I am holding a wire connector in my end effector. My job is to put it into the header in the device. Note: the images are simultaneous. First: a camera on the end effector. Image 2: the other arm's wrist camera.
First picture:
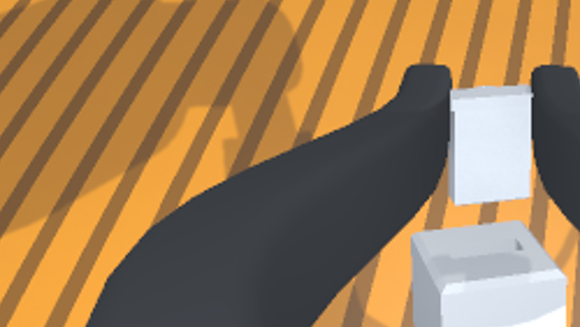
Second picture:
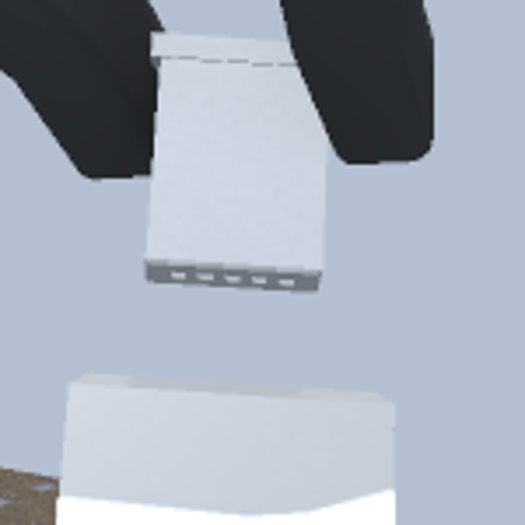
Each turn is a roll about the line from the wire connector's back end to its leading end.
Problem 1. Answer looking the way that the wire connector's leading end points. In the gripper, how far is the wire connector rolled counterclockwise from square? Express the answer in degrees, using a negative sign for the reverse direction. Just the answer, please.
+16
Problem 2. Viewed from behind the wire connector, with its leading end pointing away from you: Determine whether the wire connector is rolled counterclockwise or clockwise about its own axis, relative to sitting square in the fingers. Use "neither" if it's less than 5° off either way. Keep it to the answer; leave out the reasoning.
Counterclockwise
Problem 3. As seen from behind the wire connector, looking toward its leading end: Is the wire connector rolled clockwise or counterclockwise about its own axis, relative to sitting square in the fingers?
Counterclockwise
